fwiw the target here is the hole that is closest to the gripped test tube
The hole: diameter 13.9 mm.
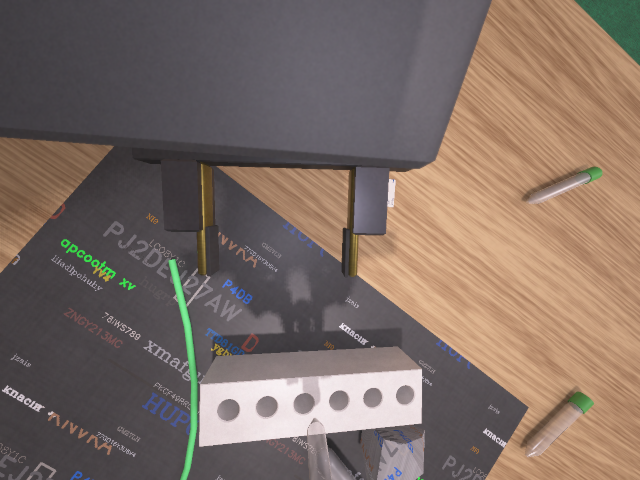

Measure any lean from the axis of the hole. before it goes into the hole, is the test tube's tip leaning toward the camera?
no
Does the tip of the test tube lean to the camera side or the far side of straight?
It leans to the far side, by 2°.
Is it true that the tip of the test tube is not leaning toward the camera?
Yes
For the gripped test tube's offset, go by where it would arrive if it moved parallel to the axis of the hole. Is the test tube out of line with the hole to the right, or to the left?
right
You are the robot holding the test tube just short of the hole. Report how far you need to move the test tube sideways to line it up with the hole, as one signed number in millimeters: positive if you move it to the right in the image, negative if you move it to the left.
-6 mm
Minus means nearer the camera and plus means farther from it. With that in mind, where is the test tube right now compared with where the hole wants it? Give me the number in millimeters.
+6 mm
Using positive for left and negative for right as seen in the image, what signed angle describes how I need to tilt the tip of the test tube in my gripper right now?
3°
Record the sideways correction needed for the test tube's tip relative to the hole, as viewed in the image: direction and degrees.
Left, 3°
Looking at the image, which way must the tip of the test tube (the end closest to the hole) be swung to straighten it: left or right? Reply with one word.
left
